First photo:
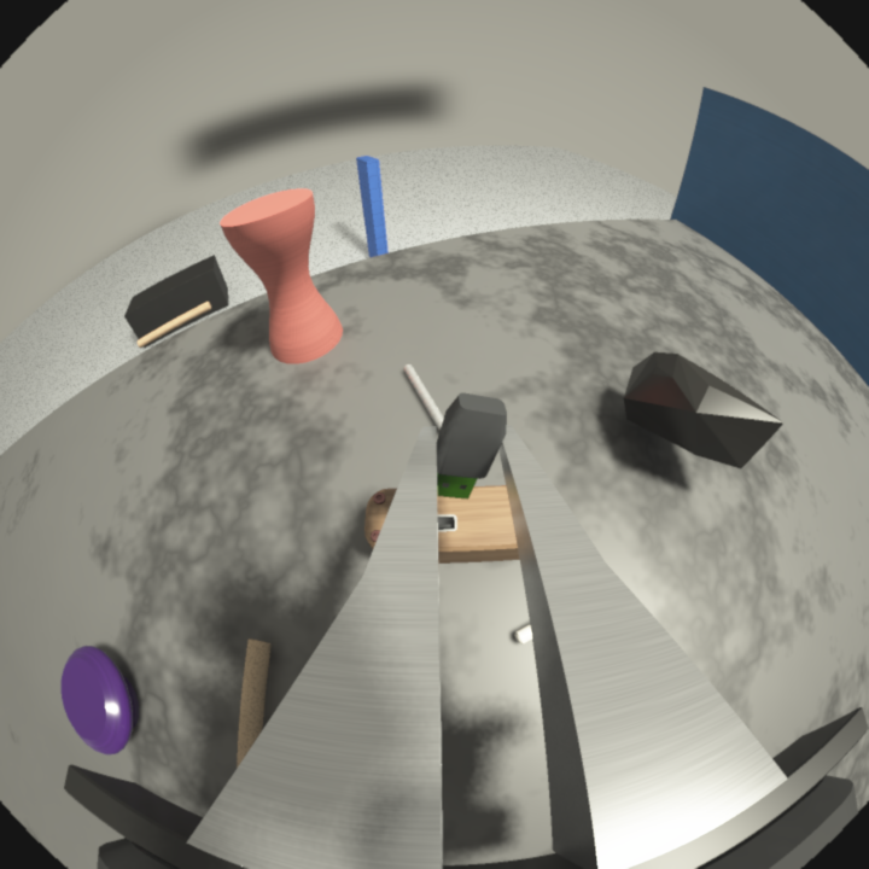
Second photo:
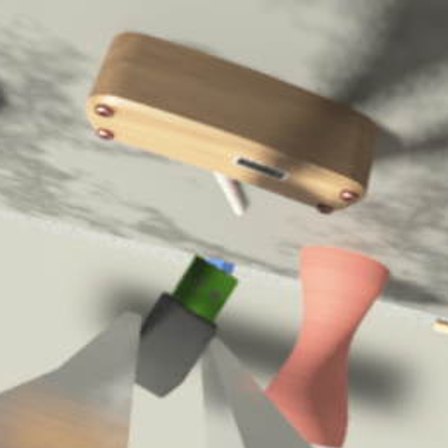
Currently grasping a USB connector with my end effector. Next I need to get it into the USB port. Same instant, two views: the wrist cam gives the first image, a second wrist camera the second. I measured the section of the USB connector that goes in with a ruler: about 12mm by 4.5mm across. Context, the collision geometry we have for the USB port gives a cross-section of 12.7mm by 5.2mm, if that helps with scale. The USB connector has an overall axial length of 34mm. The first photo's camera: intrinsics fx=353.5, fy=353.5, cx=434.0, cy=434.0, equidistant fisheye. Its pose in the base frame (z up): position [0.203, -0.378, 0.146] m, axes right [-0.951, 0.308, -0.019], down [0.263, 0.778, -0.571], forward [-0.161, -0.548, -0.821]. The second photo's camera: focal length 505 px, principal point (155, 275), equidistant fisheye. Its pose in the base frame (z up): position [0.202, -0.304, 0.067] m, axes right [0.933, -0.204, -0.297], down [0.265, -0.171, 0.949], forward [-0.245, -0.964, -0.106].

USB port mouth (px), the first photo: (437, 523)
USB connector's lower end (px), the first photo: (449, 492)
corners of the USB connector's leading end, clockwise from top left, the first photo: (429, 484), (467, 488), (468, 499), (430, 496)
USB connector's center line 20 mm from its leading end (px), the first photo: (467, 445)
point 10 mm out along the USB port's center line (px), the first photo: (437, 513)
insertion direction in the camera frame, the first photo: [0.02, 0.57, 0.82]
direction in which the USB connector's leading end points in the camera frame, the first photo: [-0.21, 0.74, 0.64]
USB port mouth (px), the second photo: (261, 168)
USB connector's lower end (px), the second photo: (217, 266)
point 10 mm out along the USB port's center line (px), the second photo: (251, 204)
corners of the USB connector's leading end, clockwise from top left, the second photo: (195, 252), (237, 278), (239, 281), (197, 254)
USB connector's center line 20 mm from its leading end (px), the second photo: (173, 336)
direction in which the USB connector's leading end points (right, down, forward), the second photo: [0.52, -0.84, -0.13]
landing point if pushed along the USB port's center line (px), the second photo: (247, 163)
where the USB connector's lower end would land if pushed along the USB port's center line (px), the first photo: (447, 523)
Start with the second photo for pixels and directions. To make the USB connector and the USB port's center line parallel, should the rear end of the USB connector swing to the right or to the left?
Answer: right
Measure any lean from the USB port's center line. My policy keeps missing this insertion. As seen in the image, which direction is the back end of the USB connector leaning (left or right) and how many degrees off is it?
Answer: Left, 16 degrees
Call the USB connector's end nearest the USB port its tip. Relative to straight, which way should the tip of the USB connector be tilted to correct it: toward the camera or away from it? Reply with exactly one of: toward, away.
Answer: away
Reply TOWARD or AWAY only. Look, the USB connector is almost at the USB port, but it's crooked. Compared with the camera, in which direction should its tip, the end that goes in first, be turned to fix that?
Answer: AWAY
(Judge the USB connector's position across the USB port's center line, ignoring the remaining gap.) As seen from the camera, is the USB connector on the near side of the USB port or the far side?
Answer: near
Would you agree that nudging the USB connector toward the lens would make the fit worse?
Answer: Yes
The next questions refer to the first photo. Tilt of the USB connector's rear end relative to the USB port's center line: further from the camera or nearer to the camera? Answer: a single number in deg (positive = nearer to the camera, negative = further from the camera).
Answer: -15
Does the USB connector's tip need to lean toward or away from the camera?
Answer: It needs to lean away from the camera.
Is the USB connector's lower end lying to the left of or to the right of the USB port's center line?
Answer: right
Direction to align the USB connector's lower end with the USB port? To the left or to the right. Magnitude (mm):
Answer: left, 3.8 mm
